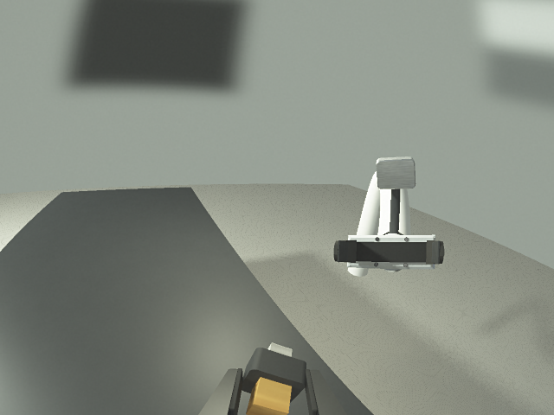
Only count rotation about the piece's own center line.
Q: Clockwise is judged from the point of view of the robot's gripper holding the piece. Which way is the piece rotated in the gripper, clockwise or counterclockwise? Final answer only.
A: Clockwise
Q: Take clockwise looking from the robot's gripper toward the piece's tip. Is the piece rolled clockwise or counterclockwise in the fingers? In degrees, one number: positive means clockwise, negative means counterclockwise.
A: 20
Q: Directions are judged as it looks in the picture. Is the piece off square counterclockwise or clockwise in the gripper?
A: Clockwise
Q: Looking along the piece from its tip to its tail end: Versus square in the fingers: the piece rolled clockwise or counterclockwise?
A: Counterclockwise
